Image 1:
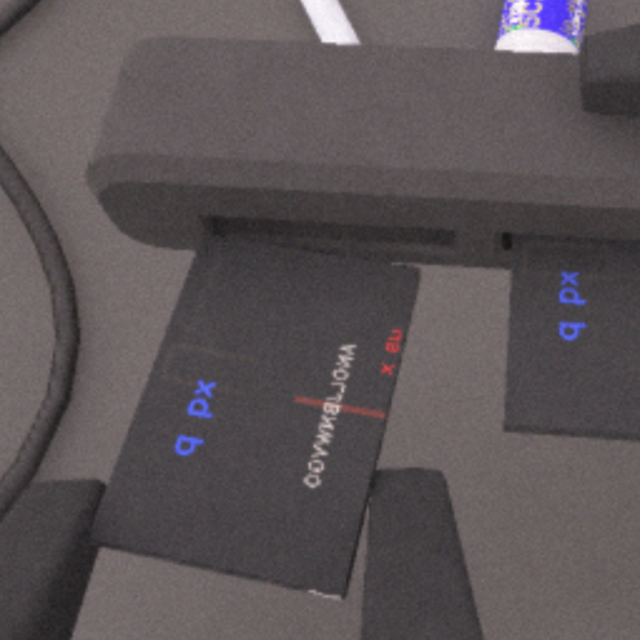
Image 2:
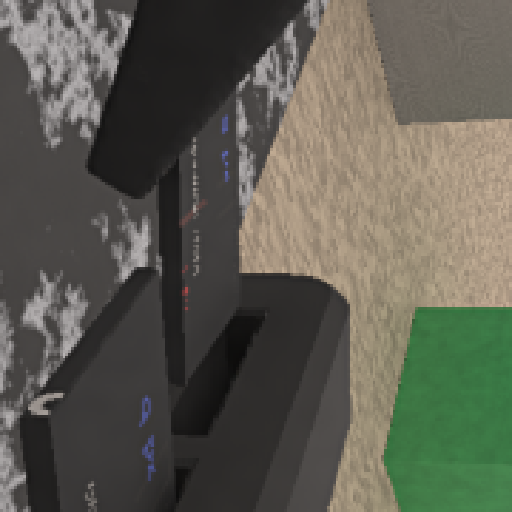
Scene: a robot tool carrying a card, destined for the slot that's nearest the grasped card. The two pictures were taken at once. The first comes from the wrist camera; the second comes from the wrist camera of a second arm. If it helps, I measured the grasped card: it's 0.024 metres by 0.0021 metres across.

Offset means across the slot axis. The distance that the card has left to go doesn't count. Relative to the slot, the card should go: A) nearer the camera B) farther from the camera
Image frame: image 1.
A
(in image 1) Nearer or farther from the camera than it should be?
farther
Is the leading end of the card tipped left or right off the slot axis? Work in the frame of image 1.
right
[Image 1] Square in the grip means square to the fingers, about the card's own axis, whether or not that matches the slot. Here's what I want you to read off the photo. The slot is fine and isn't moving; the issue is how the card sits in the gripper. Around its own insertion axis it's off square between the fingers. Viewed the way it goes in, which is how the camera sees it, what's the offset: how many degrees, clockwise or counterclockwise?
2 degrees counterclockwise
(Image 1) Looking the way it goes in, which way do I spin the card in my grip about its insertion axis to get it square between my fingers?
Clockwise
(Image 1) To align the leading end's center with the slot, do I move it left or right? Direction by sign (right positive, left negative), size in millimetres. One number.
2
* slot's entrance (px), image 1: [331, 235]
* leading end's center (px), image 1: [311, 253]
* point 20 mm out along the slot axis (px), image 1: [300, 422]
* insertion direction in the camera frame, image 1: [0.08, -0.81, 0.58]
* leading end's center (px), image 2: [205, 341]
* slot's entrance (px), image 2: [215, 364]
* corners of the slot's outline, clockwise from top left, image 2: [224, 309], [262, 311], [204, 433], [157, 430]
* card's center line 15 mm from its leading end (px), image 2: [202, 202]
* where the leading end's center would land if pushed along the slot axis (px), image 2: [206, 354]
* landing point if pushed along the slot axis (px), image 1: [313, 240]
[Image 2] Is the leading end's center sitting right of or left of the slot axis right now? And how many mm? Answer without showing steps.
left, 1 mm
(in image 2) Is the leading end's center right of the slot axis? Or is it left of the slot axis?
left
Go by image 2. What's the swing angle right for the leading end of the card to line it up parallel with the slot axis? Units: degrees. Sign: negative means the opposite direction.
2
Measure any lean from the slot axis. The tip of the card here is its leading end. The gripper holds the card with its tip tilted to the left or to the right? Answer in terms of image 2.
The tip is tilted to the left.
